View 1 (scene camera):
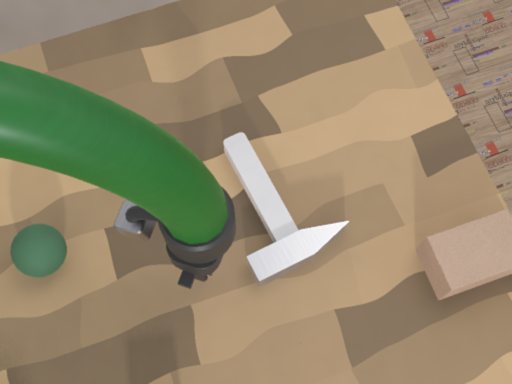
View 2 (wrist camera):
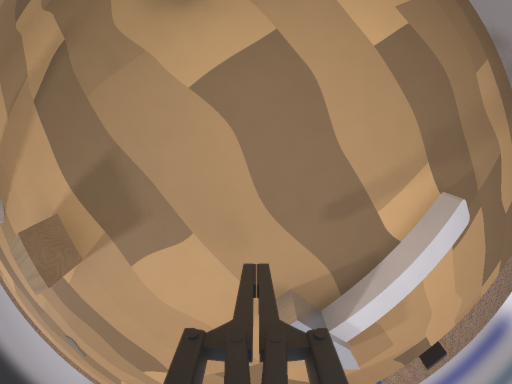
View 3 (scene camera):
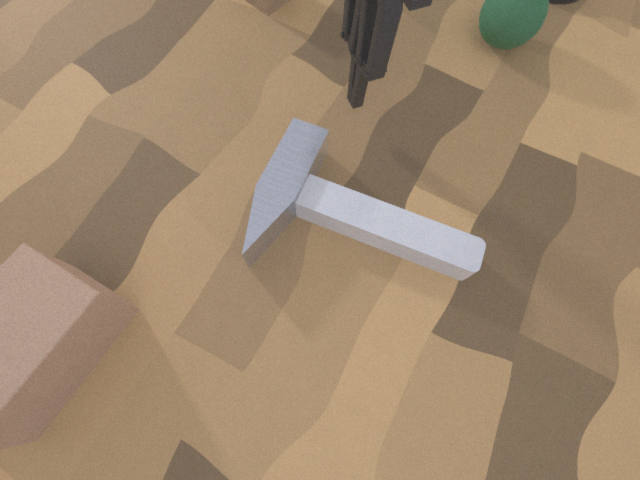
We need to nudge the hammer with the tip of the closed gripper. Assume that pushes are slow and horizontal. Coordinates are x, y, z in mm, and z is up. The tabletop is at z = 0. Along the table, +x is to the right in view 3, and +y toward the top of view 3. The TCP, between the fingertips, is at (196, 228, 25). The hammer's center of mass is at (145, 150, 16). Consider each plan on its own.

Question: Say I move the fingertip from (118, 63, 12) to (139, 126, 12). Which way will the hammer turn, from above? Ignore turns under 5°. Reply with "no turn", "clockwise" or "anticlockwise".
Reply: clockwise

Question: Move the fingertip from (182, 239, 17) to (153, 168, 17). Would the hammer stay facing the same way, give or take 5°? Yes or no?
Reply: Yes

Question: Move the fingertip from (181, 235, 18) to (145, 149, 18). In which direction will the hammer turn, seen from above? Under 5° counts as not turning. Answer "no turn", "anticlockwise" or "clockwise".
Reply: no turn

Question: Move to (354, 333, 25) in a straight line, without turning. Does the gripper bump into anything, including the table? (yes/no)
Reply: yes

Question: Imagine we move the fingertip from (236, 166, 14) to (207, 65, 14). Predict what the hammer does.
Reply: It slides, and turns clockwise by about 35° (seen from above).
